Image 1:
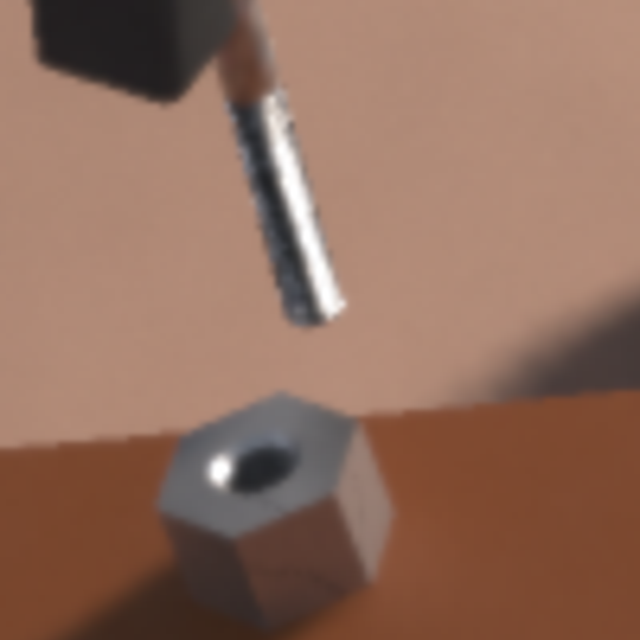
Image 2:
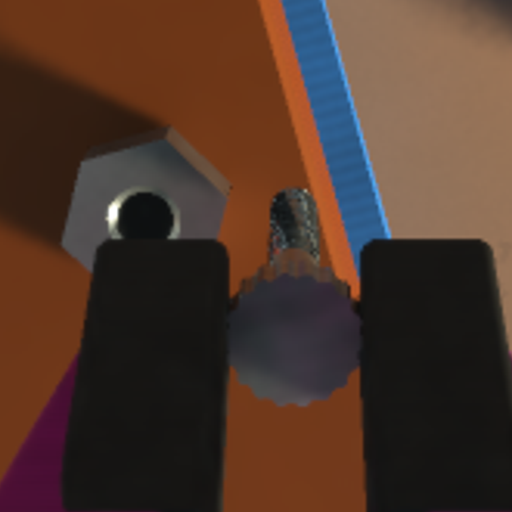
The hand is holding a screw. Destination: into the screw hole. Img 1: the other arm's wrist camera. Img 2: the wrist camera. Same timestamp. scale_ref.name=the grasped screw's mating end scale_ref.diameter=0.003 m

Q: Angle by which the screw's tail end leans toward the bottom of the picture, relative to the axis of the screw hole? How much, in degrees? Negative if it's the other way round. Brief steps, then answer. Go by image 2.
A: Tip at [293, 209]
20 mm back along its center line: [293, 300]
If it were straight, that would be at [292, 269]
The difference has a component of 31.9 px toward the bottom of the picture
At about 18.24 px/mm, that's 31.9 / 18.24 = 1.7 mm
Its tail end leans asin(1.7 / 20) = 5° that way, so its tip points toward the top of the picture
Final answer: 5
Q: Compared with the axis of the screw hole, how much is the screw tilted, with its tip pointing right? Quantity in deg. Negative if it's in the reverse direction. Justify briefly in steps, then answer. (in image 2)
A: Tip at [293, 209]
20 mm back along its center line: [293, 300]
If it were straight, that would be at [292, 269]
The difference has a component of 1.9 px right
At about 18.57 px/mm, that's 1.9 / 18.57 = 0.1 mm
Its tail end leans asin(0.1 / 20) = 0° that way
Final answer: 0
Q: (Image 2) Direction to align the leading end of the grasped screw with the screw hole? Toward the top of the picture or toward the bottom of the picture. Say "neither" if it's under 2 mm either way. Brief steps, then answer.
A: Tip at [293, 209], screw hole at [144, 221]
Gap along the axis ≈ 1.8 mm
Pushed straight in, it lands at [294, 204]
Its miss has a component of 17.0 px toward the top of the picture
Scale that way ≈ 15.8 px/mm
Offset = 17.0 / 15.8 = 1.1 mm
Final answer: neither
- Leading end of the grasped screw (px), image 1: [314, 310]
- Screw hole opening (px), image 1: [257, 463]
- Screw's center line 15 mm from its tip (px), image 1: [249, 76]
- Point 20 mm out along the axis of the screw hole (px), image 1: [132, 146]
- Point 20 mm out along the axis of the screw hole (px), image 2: [120, 282]
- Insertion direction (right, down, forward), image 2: [0.00, -0.16, 0.99]
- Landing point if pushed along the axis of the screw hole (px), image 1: [324, 337]
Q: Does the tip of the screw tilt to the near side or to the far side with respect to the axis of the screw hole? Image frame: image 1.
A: Far side
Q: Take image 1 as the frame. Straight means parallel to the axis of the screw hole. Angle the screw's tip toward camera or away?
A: toward
